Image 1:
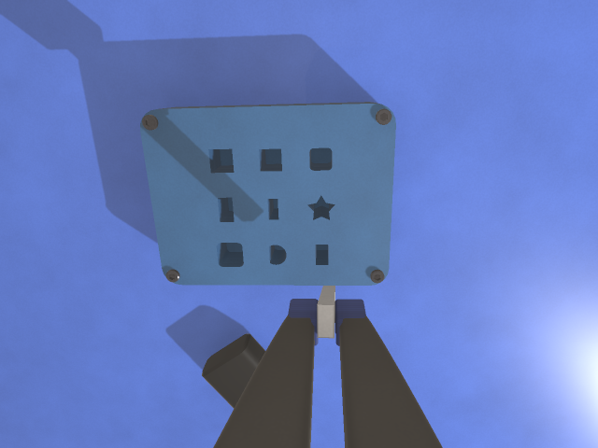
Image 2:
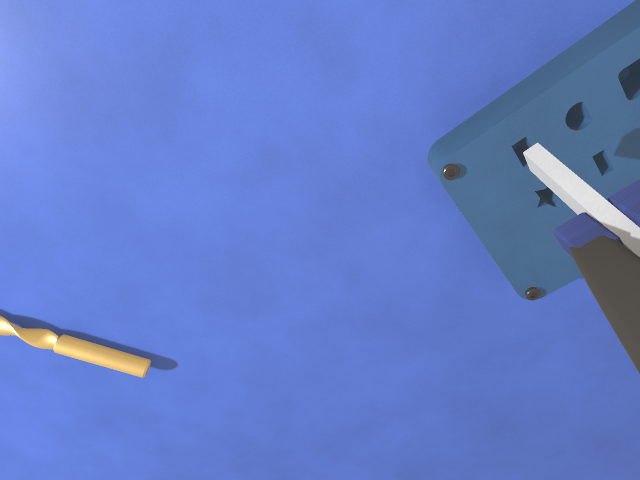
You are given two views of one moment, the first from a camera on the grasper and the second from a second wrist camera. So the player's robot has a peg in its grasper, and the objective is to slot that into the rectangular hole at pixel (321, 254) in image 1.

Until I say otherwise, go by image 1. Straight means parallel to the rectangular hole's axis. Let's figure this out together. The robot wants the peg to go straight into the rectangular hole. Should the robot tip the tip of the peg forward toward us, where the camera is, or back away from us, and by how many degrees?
Forward toward us, 21 degrees.
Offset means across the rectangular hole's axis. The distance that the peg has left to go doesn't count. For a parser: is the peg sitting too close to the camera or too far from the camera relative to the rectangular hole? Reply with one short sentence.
It is too far from the camera.
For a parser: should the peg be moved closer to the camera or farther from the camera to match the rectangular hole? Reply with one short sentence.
It should be moved closer to the camera.
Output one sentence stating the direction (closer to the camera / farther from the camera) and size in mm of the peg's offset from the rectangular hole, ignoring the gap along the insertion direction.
The peg is 9 mm farther from the camera.
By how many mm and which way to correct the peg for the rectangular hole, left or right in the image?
3 mm left
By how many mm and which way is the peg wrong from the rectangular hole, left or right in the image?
3 mm right
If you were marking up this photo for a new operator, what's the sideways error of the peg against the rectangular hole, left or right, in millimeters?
Right, 3 mm
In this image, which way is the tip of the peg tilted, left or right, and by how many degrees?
Right, 2 degrees
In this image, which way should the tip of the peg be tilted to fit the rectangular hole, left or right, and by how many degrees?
Left, 2 degrees
